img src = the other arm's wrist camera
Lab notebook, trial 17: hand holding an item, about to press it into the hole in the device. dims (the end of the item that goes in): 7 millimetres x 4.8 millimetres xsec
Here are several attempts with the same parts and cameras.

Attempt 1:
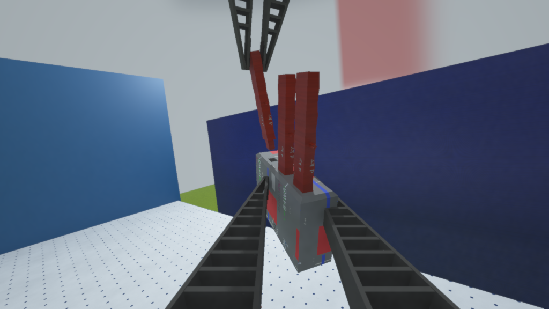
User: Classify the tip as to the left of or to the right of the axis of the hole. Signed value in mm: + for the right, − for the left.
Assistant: -1.5

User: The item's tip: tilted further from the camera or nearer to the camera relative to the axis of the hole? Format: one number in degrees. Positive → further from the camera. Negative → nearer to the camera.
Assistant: -1
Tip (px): [271, 149]
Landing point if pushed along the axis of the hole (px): [271, 158]
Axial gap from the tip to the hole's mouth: 8.3 mm

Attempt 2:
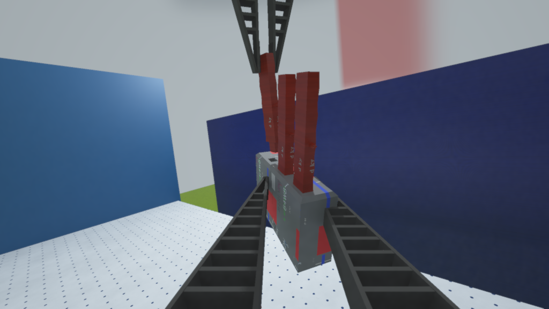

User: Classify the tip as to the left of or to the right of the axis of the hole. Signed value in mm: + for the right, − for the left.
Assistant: 1.9

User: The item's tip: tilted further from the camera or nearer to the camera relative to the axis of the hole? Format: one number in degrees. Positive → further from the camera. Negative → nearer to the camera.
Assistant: -4
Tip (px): [275, 151]
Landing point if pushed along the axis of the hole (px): [275, 159]
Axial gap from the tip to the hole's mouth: 6.5 mm

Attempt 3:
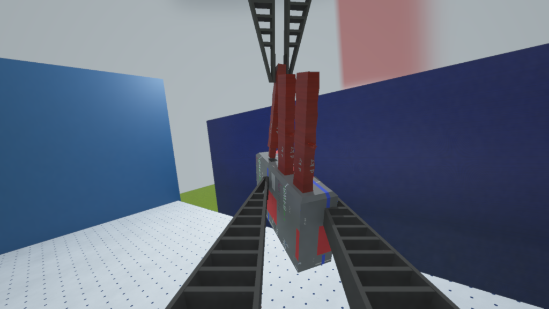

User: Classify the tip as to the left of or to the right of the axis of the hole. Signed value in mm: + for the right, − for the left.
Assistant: -1.0

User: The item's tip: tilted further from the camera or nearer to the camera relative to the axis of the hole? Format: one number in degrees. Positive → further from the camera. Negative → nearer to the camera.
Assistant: -10
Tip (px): [271, 157]
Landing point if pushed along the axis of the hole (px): [271, 158]
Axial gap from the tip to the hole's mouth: 0.9 mm

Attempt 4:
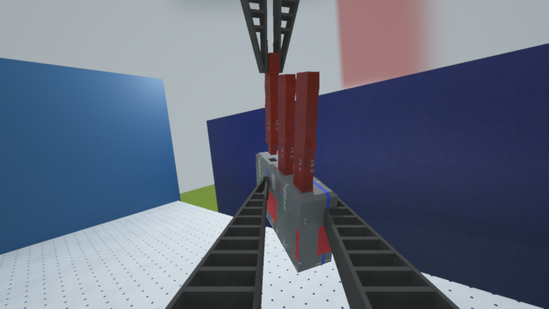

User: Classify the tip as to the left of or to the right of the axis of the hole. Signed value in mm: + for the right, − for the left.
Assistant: -0.4

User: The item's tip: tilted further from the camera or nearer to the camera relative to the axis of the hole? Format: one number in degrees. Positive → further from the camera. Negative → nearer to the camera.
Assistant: 0
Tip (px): [272, 153]
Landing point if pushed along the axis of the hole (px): [272, 160]
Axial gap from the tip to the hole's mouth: 5.7 mm

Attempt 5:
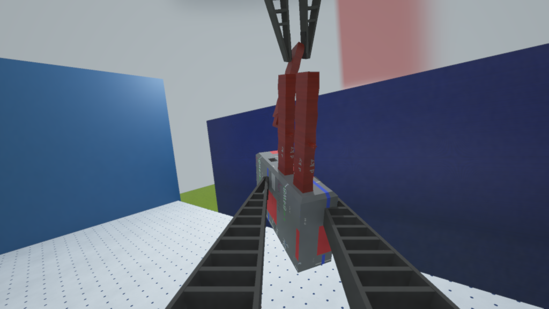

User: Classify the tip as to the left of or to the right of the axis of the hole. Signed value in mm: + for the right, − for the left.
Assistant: 3.0

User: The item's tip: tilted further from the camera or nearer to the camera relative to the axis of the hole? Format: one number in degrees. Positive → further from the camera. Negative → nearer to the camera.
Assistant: -29
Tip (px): [276, 126]
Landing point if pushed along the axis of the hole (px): [276, 158]
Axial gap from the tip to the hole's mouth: 26.9 mm

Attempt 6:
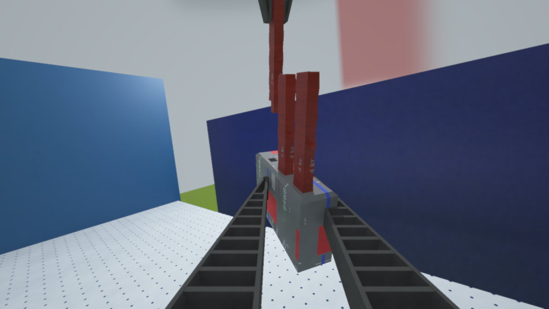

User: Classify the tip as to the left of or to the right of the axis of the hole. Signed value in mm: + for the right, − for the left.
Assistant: 2.1

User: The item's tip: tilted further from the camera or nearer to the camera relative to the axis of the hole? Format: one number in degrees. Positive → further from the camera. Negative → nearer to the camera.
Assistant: 0
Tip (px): [275, 112]
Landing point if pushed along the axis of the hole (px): [275, 158]
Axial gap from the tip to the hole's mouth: 37.6 mm

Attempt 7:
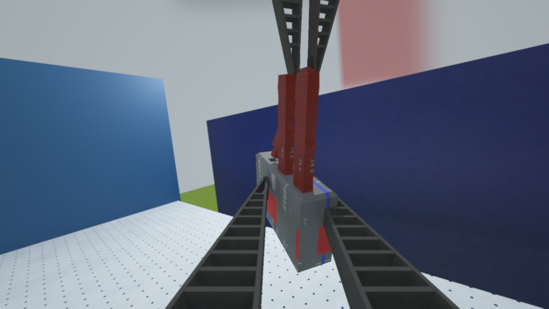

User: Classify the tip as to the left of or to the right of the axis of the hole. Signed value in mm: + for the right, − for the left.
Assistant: 1.3

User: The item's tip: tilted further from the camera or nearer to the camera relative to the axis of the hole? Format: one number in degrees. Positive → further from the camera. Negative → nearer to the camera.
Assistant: -14
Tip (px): [274, 157]
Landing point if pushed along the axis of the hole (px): [274, 161]
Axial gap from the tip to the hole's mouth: 3.3 mm

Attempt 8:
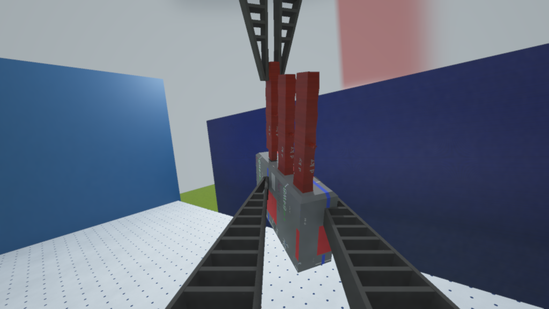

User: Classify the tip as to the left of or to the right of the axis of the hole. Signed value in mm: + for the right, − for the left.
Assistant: 0.0

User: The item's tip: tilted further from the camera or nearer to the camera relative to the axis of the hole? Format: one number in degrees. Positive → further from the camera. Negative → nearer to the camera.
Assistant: 0
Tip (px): [272, 159]
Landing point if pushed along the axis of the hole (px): [272, 159]
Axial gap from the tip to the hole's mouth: 0.5 mm
